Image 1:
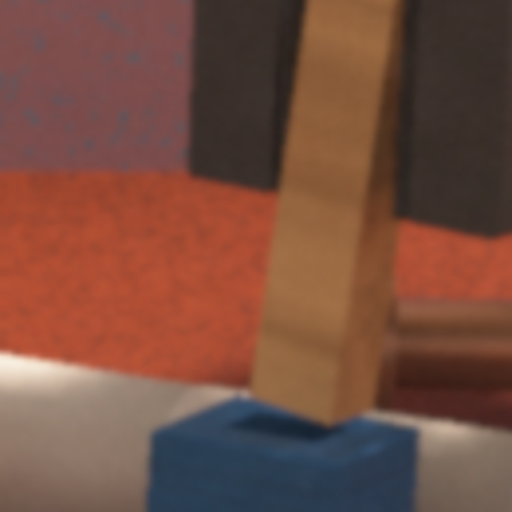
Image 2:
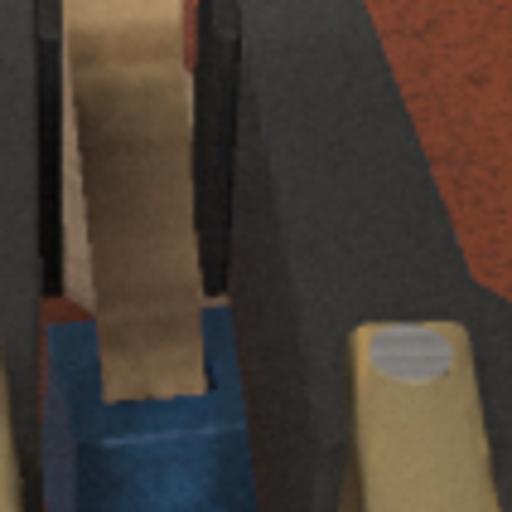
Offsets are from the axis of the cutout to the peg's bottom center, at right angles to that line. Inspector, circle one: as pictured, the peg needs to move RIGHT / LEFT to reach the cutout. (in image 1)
Left

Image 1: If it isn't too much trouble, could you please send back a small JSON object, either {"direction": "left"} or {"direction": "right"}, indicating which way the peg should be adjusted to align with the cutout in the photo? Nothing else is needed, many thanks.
{"direction": "left"}

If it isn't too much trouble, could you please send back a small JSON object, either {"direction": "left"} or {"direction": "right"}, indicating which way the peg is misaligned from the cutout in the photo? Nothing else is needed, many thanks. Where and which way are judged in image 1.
{"direction": "right"}

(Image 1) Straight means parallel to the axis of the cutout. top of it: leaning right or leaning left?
right

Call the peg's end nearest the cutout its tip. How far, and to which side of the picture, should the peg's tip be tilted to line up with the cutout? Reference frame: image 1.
4.6° to the right

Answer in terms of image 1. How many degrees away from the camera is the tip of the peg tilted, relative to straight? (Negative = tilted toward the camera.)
3.4°

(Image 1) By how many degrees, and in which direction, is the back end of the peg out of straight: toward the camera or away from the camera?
3.4°, toward the camera

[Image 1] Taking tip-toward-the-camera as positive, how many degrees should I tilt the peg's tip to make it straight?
3.4 degrees

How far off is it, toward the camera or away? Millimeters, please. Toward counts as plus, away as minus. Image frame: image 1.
-1 mm

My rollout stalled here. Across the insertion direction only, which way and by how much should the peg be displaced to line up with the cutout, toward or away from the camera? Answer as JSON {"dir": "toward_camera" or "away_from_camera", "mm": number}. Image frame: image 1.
{"dir": "toward_camera", "mm": 1}
